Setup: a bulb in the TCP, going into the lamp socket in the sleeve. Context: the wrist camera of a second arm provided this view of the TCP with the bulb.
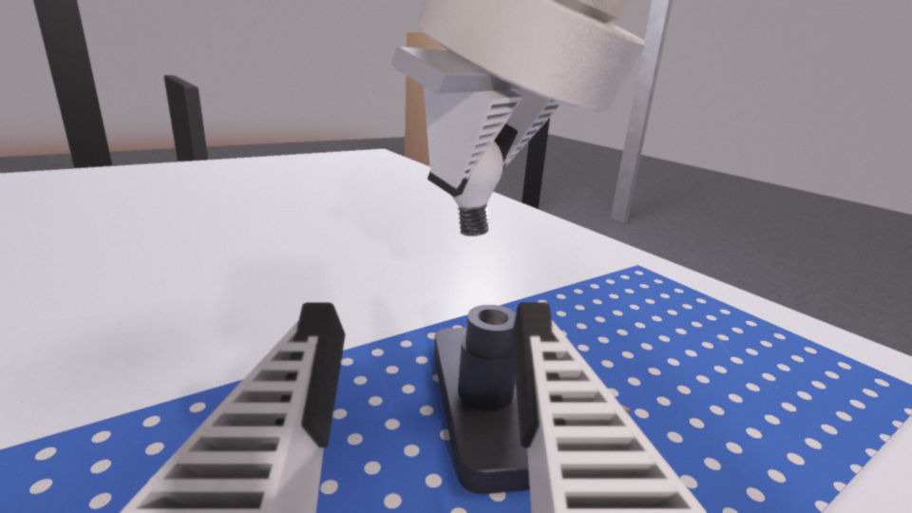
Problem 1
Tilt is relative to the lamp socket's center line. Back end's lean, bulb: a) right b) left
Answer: b

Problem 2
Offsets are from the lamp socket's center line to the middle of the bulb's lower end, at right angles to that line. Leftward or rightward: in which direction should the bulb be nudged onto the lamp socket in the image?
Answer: Rightward

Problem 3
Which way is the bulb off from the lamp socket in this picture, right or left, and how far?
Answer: Left, 12.4 mm

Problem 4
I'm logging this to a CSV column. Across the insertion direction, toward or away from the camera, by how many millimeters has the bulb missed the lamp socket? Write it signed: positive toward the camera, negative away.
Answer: -5.7

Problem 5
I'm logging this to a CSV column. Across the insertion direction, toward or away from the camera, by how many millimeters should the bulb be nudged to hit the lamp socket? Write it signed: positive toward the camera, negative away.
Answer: 5.7
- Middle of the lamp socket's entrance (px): (493, 316)
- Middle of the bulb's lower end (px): (474, 231)
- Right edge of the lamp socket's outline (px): (508, 318)
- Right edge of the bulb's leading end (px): (488, 231)
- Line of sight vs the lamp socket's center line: 60°
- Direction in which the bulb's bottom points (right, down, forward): [0.08, 0.93, 0.37]
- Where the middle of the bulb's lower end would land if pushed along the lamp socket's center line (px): (468, 308)
